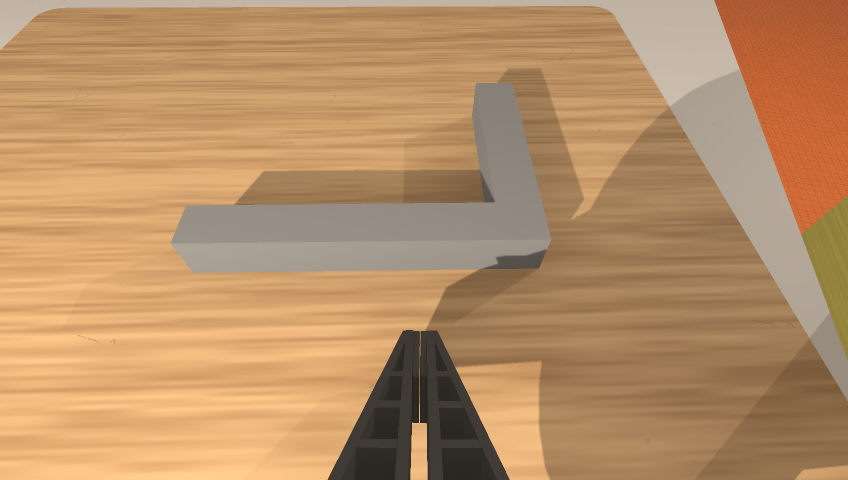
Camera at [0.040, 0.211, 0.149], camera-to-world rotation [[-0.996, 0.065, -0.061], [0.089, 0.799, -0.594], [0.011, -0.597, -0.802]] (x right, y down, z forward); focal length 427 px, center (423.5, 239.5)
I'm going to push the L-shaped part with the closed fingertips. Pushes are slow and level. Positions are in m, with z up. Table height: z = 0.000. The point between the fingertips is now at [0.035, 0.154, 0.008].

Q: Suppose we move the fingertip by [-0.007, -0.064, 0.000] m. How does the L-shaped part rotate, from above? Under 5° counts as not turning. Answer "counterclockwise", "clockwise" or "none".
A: none

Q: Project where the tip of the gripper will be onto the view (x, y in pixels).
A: [424, 209]

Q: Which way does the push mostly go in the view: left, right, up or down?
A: up

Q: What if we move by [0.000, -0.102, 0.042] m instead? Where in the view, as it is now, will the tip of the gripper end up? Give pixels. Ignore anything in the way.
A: [399, 72]
